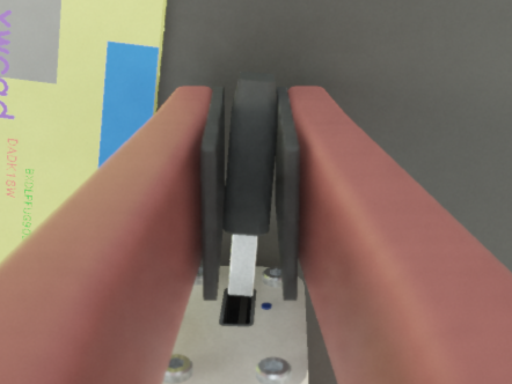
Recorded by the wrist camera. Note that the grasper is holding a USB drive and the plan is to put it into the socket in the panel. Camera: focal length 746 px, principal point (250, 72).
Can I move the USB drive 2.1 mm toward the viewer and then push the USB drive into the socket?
No. Tilt the USB drive's back end 5 degrees to the left and 6 degrees toward the viewer, pivoting on its tip. Turn it 3 degrees clockwise, as seen from its back end. Then make that move, and guide it straight in.

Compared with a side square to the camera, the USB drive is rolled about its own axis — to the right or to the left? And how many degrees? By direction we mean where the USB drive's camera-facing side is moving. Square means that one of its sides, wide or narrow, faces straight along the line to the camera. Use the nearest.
right, 1 degree

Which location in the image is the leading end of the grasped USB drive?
(240, 283)

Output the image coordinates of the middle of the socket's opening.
(238, 306)

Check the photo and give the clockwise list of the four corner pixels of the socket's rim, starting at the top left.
(227, 289), (252, 290), (249, 324), (222, 324)

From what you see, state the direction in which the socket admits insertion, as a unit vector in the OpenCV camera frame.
[0.00, 0.98, 0.22]

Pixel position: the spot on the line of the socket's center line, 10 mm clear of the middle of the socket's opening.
(238, 256)

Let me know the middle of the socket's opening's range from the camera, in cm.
14.5 cm

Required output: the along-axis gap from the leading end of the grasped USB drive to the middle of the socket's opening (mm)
3.6 mm

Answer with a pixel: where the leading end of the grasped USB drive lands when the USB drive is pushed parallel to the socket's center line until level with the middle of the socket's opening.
(240, 300)
